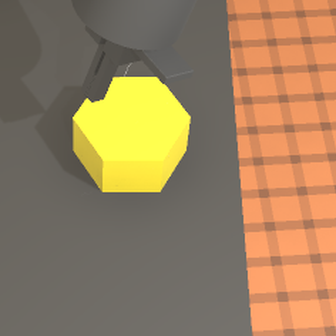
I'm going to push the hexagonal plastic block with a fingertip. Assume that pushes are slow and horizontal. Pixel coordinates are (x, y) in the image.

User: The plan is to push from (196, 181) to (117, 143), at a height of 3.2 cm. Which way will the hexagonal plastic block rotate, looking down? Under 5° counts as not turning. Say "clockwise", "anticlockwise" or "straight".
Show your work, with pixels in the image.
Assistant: In the image, it goes mostly left.
The center of mass is at (130, 134). Projected to the push's height, it's at (131, 123).
The push's line passes below the center of mass.
Pushing left, below the center of mass, turns it clockwise.
Answer: clockwise
